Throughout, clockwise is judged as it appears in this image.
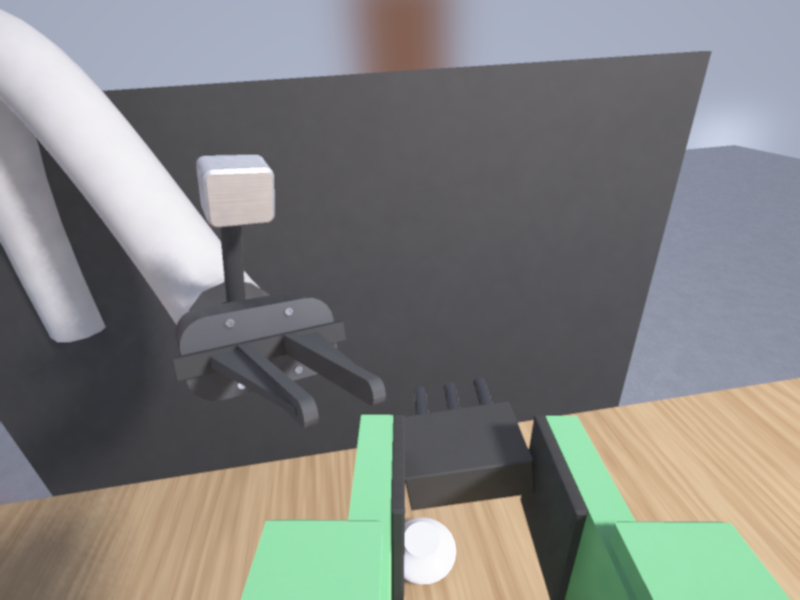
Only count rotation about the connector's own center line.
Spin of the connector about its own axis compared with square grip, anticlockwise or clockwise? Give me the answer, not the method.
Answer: Anticlockwise

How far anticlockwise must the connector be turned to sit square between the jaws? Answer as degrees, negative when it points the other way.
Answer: -10
